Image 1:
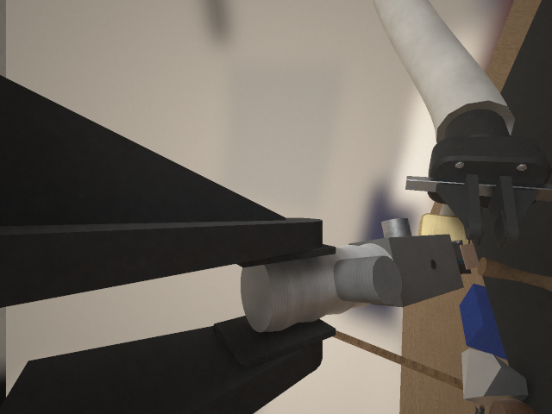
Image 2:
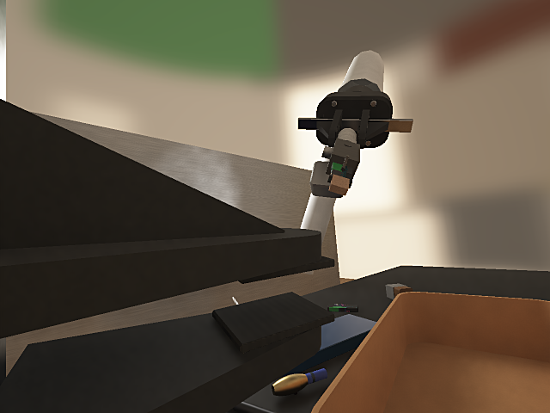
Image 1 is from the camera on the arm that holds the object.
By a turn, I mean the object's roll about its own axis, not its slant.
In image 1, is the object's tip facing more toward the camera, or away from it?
away

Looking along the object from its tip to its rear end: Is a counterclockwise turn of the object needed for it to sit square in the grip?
yes

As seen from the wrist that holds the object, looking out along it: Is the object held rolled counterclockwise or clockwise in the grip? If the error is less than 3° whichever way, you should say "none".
counterclockwise

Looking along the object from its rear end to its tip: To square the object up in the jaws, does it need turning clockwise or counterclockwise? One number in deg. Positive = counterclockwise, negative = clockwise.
-14.8
